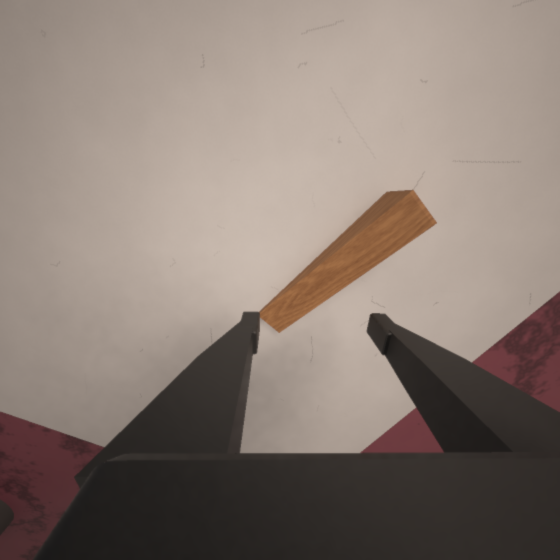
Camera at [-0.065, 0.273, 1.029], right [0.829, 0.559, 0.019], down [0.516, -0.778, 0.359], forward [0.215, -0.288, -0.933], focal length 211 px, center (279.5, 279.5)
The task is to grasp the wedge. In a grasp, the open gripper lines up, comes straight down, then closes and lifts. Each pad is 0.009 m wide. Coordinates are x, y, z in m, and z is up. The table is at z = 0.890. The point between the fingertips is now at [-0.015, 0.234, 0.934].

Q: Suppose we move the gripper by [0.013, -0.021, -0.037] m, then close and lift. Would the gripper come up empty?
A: Yes.

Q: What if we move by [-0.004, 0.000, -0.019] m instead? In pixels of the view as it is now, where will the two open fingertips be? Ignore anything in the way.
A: [256, 300] and [349, 302]
